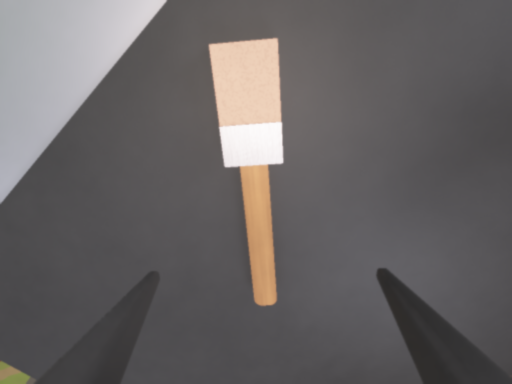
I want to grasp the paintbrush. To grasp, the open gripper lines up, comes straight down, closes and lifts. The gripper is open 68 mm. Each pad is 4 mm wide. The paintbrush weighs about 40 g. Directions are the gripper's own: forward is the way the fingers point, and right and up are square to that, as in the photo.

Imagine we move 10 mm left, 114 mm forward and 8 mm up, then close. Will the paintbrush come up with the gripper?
Yes

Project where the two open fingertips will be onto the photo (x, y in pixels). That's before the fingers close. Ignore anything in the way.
(196, 147) and (300, 144)
